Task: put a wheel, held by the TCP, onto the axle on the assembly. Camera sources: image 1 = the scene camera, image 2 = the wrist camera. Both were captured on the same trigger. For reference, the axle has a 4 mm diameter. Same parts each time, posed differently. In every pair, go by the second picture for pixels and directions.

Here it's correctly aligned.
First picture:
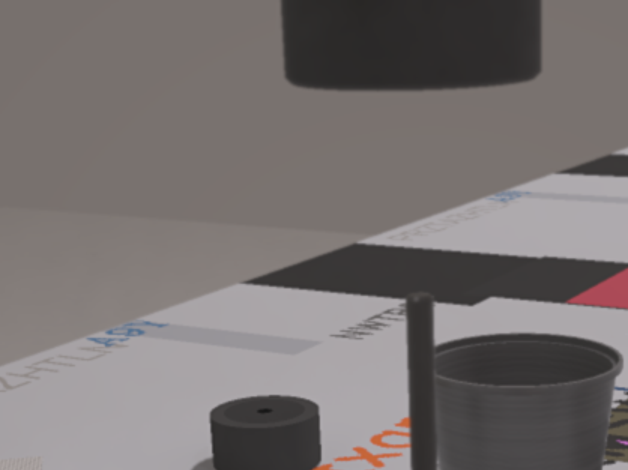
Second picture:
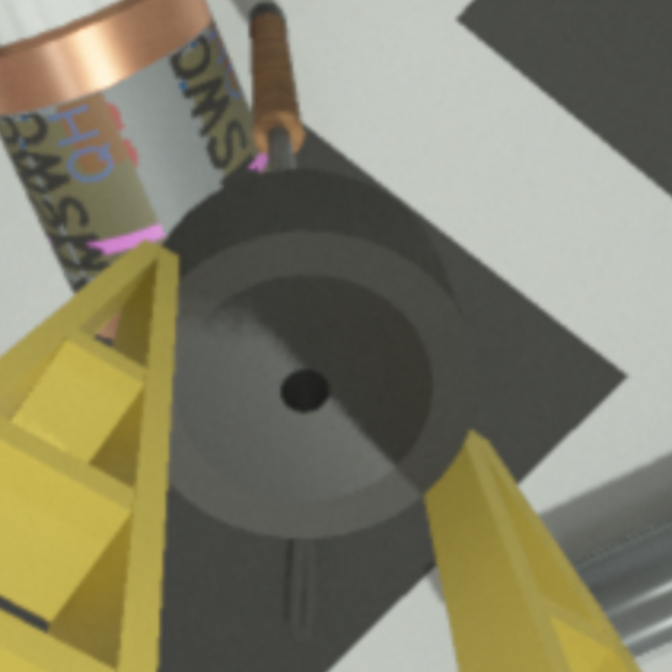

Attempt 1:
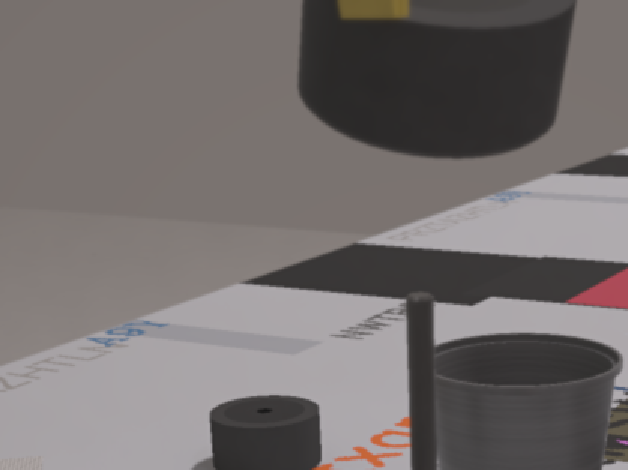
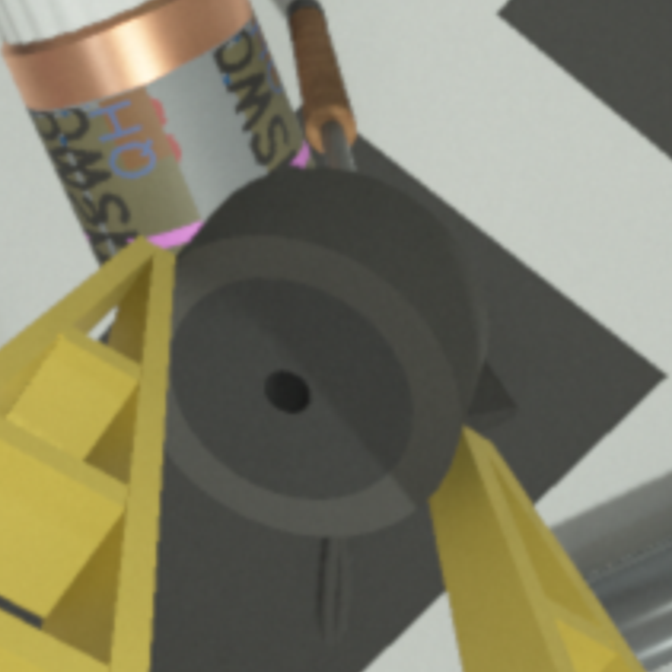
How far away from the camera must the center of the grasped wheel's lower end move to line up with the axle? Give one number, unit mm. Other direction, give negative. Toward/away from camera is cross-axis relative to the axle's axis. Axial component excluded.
-0.3
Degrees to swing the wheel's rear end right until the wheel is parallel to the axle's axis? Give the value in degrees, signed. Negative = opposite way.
21

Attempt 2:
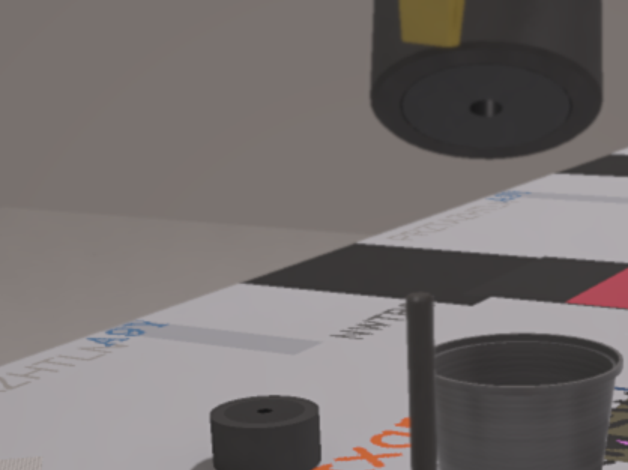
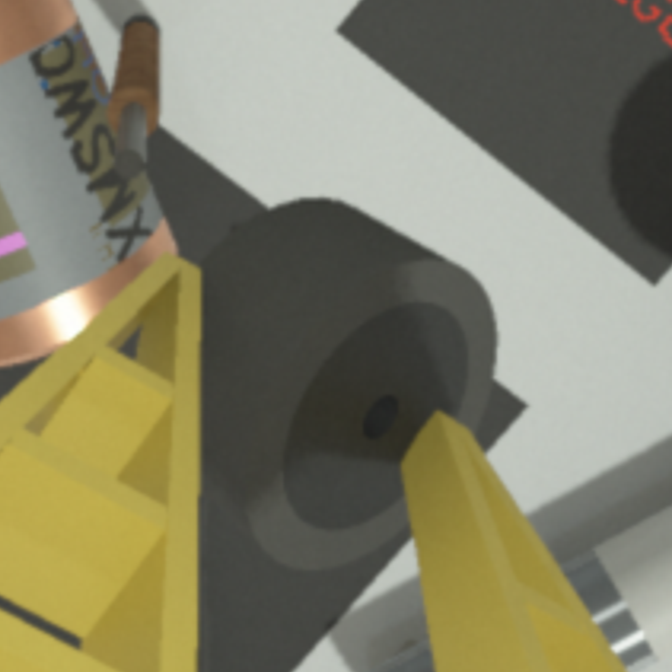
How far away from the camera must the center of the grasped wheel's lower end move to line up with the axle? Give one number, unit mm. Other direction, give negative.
-15.1
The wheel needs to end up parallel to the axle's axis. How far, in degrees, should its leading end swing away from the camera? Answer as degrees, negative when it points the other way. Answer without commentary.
13
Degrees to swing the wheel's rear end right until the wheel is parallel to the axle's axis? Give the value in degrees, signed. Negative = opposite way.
-32
